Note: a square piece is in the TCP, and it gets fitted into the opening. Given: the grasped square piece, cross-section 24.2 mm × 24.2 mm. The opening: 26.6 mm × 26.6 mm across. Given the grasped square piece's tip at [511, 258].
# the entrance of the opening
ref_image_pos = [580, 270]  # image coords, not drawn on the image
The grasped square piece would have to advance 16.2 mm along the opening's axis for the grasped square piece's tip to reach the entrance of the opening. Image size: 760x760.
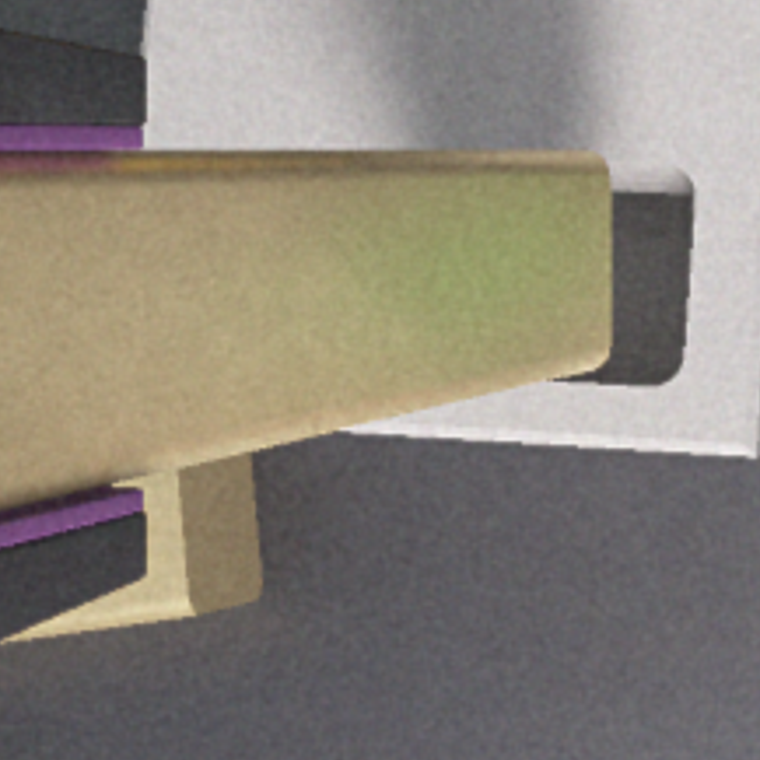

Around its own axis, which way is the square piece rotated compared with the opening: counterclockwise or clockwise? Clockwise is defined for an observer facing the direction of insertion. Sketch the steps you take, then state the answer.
Across its tip, its midline runs from [511, 367] to [511, 149]
Matched to the opening, that would run from [508, 367] to [514, 149]
So it's rolled about 2° counterclockwise
Final answer: Counterclockwise
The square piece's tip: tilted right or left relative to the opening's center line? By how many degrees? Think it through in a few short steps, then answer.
Tip at [511, 258]
50 mm back along its center line: [222, 289]
If it were straight, that would be at [364, 210]
The difference has a component of 147.5 px left
At about 11.41 px/mm, that's 147.5 / 11.41 = 12.9 mm
Its rear end leans asin(12.9 / 50) = 15° that way, so its tip points right
Final answer: Right, 15°
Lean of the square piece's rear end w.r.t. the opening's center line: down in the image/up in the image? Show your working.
Tip at [511, 258]
50 mm back along its center line: [222, 289]
If it were straight, that would be at [364, 210]
The difference has a component of 75.8 px down in the image
At about 11.67 px/mm, that's 75.8 / 11.67 = 6.5 mm
Its rear end leans asin(6.5 / 50) = 7° that way, so its tip points up in the image
Final answer: Down
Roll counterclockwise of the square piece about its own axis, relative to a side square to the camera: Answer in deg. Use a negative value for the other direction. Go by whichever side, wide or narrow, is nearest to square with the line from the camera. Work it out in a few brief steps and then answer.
Across its tip, its midline runs from [511, 367] to [511, 149]
Square to the camera, that would run from [522, 367] to [501, 149]
So it's rolled about 6° clockwise
Final answer: -6
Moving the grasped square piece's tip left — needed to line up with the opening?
No
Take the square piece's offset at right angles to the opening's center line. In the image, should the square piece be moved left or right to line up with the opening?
Right
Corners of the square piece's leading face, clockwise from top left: [417, 149], [610, 149], [610, 371], [417, 363]
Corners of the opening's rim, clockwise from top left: [480, 154], [698, 165], [682, 389], [460, 376]
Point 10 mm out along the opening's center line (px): [561, 263]
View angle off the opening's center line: 13°
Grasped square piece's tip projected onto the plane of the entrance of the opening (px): [546, 269]
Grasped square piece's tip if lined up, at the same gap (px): [548, 259]
